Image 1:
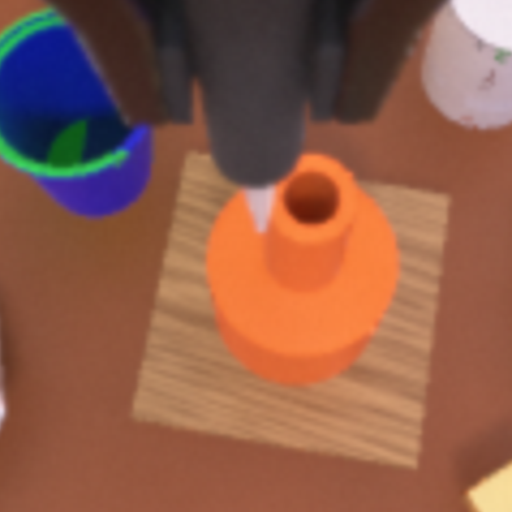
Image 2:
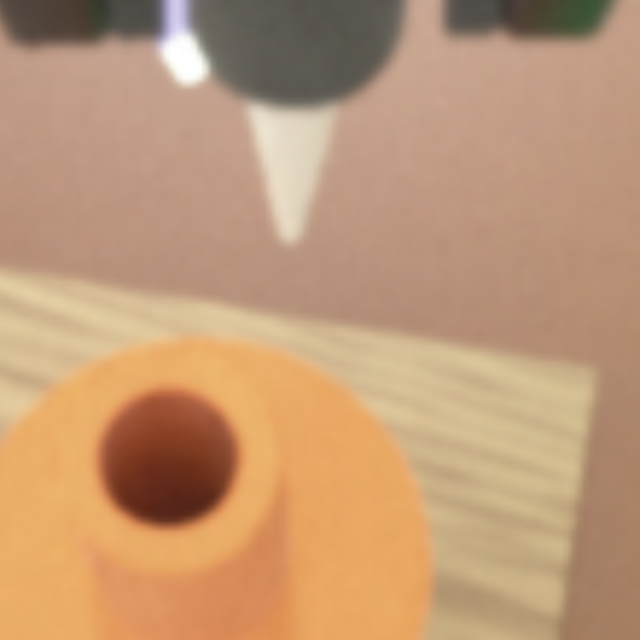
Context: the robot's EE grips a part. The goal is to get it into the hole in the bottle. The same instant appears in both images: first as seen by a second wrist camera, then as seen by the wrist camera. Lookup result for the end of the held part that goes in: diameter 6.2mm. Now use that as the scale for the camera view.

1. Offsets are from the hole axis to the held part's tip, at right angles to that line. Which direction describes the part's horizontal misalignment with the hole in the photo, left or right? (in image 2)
Right

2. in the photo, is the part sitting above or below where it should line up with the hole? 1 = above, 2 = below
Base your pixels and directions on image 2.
1
